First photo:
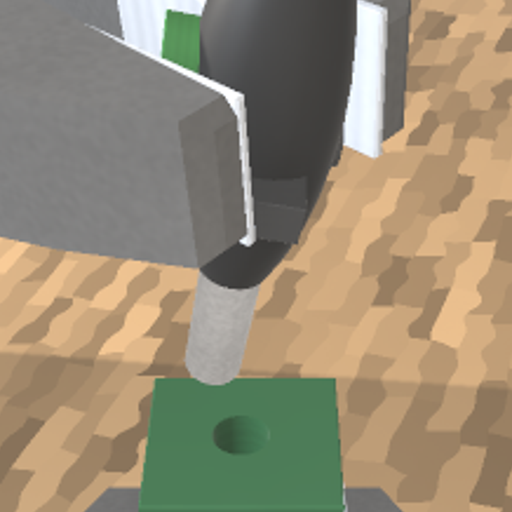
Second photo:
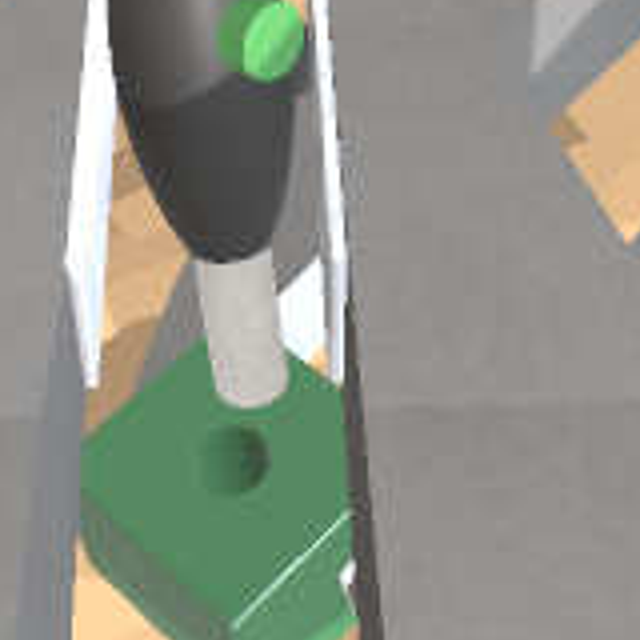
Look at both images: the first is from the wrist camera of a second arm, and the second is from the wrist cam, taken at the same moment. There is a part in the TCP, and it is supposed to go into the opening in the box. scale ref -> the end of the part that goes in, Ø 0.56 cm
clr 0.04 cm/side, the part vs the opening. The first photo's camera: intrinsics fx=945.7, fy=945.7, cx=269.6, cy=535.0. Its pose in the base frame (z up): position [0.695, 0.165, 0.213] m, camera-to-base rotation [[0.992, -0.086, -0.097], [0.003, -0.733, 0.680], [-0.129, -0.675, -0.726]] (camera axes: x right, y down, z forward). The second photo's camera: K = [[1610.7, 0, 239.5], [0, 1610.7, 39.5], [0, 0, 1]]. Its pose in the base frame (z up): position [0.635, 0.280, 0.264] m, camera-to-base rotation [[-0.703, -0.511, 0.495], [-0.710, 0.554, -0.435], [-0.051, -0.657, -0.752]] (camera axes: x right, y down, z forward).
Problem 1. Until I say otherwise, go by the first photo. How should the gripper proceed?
Swing the part's tail end 10 degrees left and 11 degrees away from the camera, pivoting on its tip. Move the part 2.7 mm right and 1.5 mm away from the camera. Then push it straight in.
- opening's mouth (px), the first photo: (241, 434)
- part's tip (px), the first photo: (212, 364)
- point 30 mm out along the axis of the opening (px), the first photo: (233, 174)
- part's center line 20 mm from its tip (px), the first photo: (244, 202)
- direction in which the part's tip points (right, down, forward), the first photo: [-0.18, 0.51, 0.84]
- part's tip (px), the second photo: (252, 383)
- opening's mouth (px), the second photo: (231, 460)
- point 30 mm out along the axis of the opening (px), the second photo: (173, 214)
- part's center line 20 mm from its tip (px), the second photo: (217, 159)
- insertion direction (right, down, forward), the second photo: [0.13, 0.73, 0.67]
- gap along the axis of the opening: 11.0 mm
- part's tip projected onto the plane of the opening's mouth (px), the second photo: (268, 464)
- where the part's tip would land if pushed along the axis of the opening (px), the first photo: (217, 445)
